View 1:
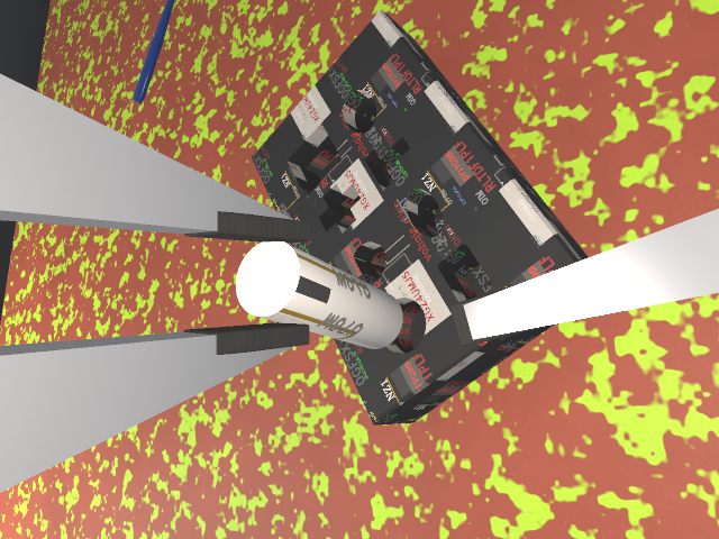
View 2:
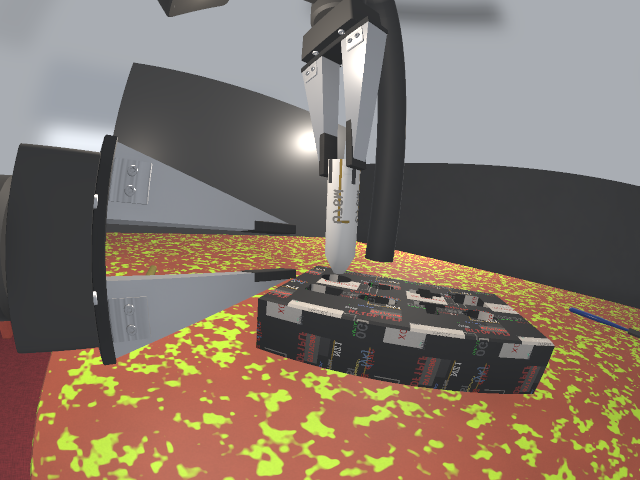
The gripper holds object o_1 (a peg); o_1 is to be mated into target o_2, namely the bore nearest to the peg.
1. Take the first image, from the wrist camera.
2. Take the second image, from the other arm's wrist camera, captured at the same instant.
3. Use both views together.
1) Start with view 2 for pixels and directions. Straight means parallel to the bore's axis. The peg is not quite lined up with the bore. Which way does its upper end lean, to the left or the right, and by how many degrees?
To the left, 4.0°
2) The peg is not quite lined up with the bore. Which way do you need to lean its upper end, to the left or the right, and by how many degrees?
To the right, 4.0°
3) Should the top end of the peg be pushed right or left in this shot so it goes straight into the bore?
Right.
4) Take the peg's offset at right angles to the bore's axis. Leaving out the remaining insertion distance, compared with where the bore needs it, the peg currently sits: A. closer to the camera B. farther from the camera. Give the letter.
B
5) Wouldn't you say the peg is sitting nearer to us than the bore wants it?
No
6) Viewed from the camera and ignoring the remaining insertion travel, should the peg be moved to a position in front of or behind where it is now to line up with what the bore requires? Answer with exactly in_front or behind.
in_front
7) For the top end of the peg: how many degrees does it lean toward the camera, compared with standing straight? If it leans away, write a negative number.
+8.9°
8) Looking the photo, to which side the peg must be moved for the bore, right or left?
Left
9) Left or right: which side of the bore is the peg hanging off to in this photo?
right
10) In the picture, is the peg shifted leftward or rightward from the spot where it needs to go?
It's shifted rightward.
